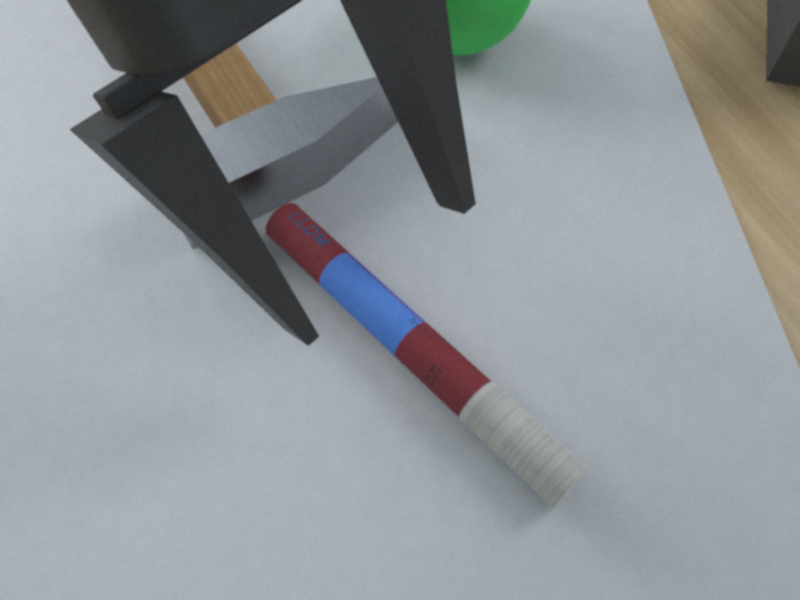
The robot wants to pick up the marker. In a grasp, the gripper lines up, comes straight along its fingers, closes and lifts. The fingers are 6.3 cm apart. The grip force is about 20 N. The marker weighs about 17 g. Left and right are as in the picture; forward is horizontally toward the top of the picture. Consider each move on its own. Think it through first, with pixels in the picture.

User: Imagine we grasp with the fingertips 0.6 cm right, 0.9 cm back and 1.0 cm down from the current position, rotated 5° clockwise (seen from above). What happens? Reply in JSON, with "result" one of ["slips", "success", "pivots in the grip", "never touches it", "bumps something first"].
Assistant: Open fingertips: (323, 365) and (475, 255)
Their height above the table: 2.4 cm
Way in: clear.
Between the pads: nothing. They close 0.6 cm short of it.
Answer: {"result": "never touches it"}

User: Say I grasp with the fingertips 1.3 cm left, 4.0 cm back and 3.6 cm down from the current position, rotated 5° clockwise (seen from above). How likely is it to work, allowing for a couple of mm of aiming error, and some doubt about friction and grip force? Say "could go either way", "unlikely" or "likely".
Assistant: Open fingertips: (272, 486) and (422, 371)
Their height above the table: -0.2 cm
Way in: a finger hits the marker at (392, 312).
Answer: unlikely

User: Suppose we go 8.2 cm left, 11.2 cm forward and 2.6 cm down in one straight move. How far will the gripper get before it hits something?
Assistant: Path of the gripper's tip: (383, 268) to (196, 76)
Height above the table: 3.4 cm to 0.9 cm
After 5.4 cm, a finger hits the hammer at (345, 116).
Answer: About 5.4 cm
